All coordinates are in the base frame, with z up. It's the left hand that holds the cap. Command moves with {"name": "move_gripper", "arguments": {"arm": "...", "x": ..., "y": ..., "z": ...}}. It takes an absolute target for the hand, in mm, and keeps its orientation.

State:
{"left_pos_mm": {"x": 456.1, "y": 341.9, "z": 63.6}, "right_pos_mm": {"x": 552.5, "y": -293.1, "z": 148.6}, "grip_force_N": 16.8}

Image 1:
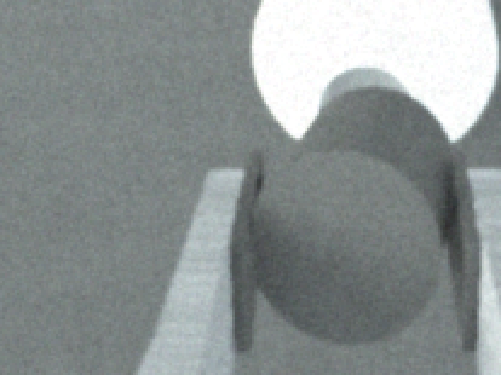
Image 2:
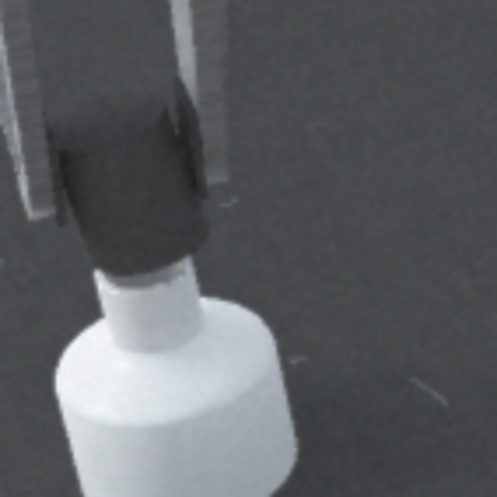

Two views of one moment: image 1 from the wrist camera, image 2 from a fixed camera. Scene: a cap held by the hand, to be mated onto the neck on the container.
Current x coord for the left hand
456.1 mm

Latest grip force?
16.8 N

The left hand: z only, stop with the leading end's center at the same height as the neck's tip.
{"name": "move_gripper", "arguments": {"arm": "left", "x": 456.1, "y": 341.9, "z": 56.9}}
